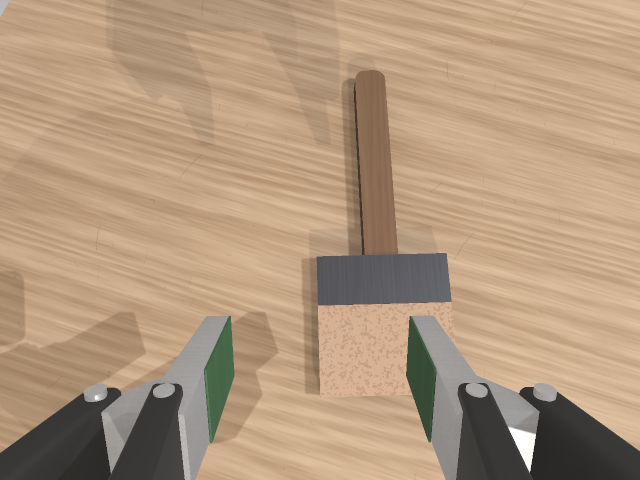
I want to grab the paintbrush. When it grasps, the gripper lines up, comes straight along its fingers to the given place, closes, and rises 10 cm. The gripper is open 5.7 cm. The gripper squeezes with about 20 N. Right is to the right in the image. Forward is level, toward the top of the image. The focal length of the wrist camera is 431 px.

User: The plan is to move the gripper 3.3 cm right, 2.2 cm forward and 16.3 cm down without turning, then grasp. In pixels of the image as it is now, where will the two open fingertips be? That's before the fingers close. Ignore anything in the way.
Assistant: (326, 317) and (407, 317)

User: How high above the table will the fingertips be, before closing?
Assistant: -7.0 cm

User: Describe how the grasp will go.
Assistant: A finger hits the paintbrush on the way in.

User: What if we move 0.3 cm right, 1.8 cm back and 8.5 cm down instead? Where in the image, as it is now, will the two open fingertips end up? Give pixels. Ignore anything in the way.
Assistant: (269, 385) and (382, 384)

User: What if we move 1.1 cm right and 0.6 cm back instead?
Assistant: (266, 367) and (443, 367)
